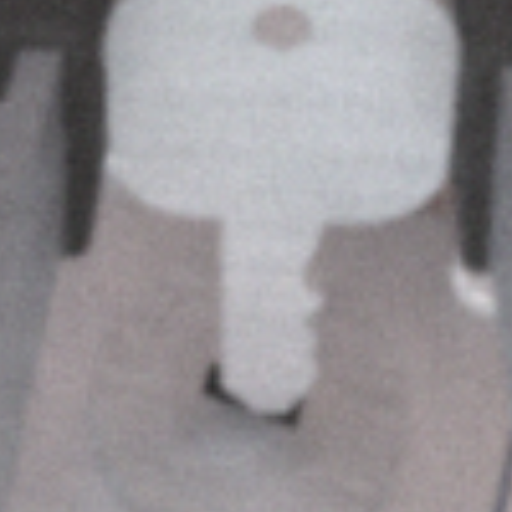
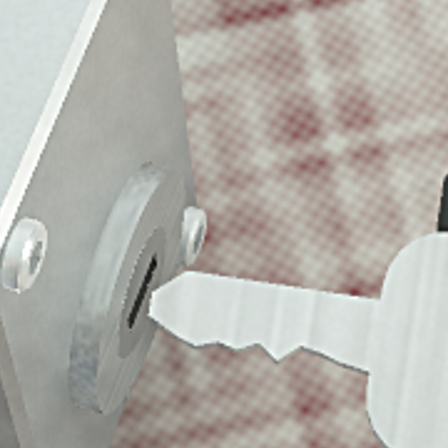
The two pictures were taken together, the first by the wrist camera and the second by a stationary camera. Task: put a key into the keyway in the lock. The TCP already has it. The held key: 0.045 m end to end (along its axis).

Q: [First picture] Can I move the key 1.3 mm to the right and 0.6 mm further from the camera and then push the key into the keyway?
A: Not yet. That move goes the wrong way. Tilt the key's tail end 10° to the right and 3° nearer to the camera, pivoting on its tip. Turn it 14° clockwise, as seen from its tail end. Shift the key 1.3 mm to the left and 0.6 mm further from the camera. Then push it straight in.
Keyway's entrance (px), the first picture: (253, 395)
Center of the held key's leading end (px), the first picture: (271, 397)
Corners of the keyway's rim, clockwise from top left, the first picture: (211, 361), (306, 396), (296, 429), (200, 393)
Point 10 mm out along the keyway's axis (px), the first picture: (274, 324)
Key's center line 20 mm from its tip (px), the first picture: (276, 220)
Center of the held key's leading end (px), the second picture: (151, 305)
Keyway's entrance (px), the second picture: (141, 292)
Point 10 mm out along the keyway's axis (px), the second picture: (238, 320)
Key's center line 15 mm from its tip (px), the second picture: (302, 329)
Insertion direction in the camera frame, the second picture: [-0.95, -0.27, 0.15]
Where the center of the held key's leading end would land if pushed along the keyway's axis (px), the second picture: (136, 301)
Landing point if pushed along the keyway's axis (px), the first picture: (267, 407)
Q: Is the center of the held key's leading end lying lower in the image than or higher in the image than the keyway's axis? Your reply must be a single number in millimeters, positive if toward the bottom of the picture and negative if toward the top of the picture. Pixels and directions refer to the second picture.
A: 1.0
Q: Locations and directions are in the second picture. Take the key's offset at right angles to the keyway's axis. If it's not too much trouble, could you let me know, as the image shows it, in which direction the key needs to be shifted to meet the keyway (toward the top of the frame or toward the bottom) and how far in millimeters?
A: Toward the top of the frame, 1.0 mm
